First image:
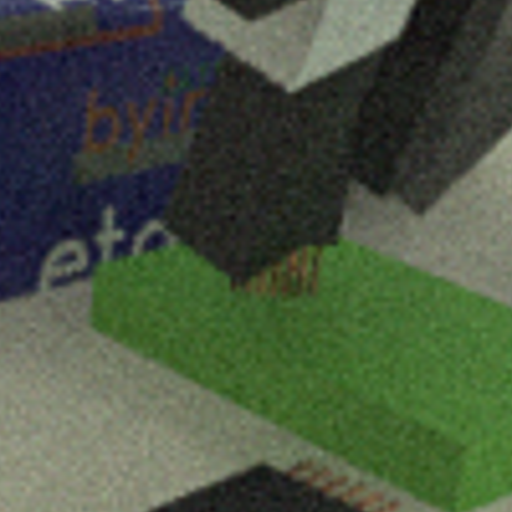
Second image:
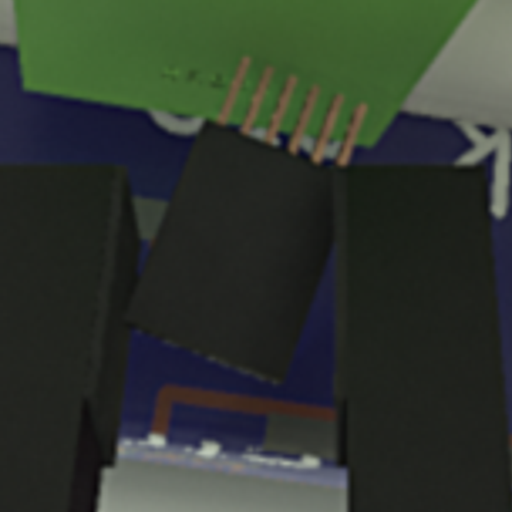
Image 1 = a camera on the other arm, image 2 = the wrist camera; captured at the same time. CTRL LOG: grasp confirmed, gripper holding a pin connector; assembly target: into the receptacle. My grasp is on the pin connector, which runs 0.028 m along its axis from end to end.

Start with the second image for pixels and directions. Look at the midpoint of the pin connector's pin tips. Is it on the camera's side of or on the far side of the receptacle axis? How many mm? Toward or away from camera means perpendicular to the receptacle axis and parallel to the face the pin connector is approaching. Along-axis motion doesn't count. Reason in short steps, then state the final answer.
The second image: tip at (303, 84), receptacle at (229, 84)
The first image: tip at (273, 293), receptacle at (258, 273)
Let g be the gap along the axis, d the offset away from the second image's camera, and s the offset to the right in the second image
s ≈ 7.7 mm
In the second image it looks -1.1 mm out along the axis: 0.95 g + 0.31 d - 0.01 s = -1.1
In the first image it looks 2.3 mm across the axis (right is positive): -0.79 d - 0.61 s = 2.3
Solving: g = 1.8 mm, d = -8.9 mm
Final answer: 8.9 mm to the camera's side
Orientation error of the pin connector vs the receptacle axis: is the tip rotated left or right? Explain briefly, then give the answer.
Tip at (303, 84)
20 mm back along its center line: (231, 271)
If it were straight, that would be at (276, 280)
The difference has a component of 44.9 px left
At about 10.32 px/mm, that's 44.9 / 10.32 = 4.4 mm
Its back end leans asin(4.4 / 20) = 13° that way, so its tip points right
Final answer: Right
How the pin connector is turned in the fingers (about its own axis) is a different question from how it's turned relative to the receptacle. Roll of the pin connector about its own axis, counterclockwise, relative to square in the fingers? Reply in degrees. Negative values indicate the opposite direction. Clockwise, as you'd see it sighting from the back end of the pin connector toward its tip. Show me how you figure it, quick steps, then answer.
Across its tip, its midline runs from (242, 59) to (364, 108)
Square in the fingers, that would run from (241, 62) to (365, 106)
So it's rolled about 11° clockwise
Final answer: -11
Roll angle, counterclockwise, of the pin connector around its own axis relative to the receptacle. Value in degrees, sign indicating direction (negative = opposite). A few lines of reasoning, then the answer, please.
Across its tip, its midline runs from (242, 59) to (364, 108)
Matched to the receptacle, that would run from (241, 60) to (364, 108)
So it's rolled about 2° clockwise
Final answer: -2
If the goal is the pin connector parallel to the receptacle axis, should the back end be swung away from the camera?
No
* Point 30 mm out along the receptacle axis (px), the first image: (280, 72)
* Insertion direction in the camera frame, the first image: [-0.07, 0.96, 0.28]
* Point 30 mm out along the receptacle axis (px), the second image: (183, 368)
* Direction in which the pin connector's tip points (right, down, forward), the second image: [0.34, -0.89, 0.31]
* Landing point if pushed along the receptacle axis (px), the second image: (305, 68)
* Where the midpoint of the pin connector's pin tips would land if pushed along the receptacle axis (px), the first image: (271, 305)
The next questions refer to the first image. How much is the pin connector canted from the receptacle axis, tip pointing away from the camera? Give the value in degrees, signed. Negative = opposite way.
-13
